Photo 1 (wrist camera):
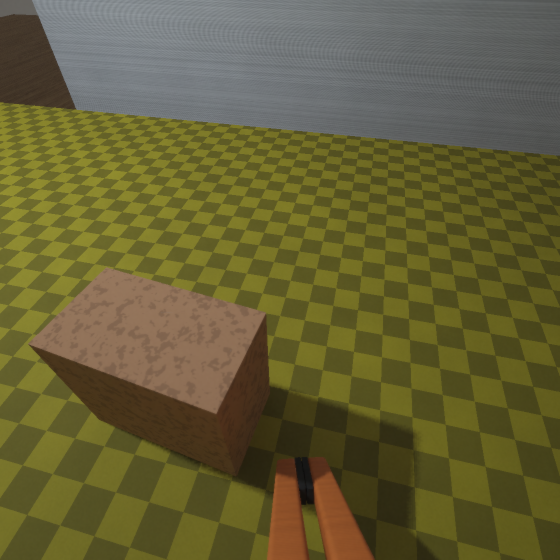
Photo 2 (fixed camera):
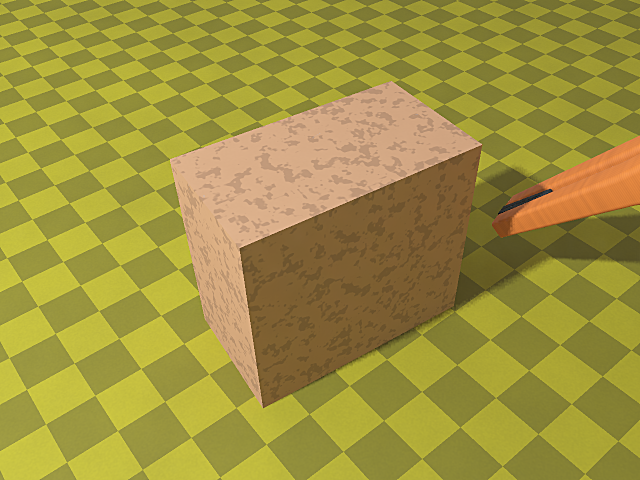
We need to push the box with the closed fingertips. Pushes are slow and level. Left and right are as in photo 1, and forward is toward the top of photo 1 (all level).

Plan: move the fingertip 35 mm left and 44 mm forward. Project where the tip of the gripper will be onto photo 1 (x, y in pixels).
(224, 362)

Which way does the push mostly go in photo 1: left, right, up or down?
up

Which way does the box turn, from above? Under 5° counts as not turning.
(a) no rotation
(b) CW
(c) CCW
c

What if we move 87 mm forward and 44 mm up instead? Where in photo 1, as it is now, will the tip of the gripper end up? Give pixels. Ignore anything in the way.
(297, 233)

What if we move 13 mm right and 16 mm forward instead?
(330, 423)

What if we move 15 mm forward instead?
(299, 425)
